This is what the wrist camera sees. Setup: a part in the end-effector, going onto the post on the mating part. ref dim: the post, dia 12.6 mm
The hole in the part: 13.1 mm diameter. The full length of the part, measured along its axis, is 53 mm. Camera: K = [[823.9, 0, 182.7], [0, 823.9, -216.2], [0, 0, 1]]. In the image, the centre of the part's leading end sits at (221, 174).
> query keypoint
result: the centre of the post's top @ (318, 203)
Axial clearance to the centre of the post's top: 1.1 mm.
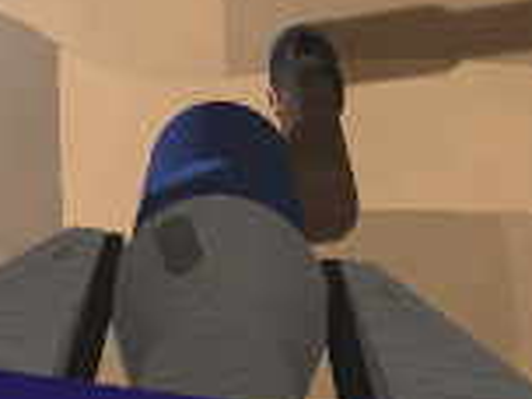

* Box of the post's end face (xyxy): [278, 161, 359, 245]
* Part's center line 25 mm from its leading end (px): (219, 252)
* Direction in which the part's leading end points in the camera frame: [0.05, 0.07, 1.00]
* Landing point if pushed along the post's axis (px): (221, 172)
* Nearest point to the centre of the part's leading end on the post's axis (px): (319, 205)
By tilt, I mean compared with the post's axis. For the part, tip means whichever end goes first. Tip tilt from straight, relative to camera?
2° toward the camera.
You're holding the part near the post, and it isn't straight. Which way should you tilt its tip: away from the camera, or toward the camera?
away
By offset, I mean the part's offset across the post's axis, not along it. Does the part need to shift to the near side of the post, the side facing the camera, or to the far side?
far
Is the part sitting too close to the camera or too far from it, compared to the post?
Too close
